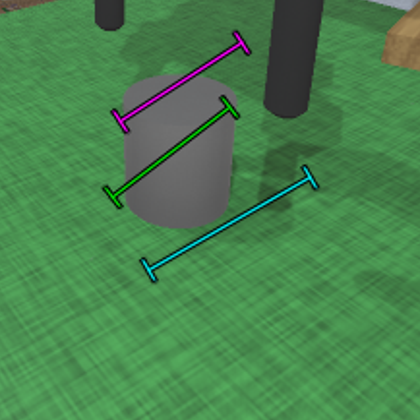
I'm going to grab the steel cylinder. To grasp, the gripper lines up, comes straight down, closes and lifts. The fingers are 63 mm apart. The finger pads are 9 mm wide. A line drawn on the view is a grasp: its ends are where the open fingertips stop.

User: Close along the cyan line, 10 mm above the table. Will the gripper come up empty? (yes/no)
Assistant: yes
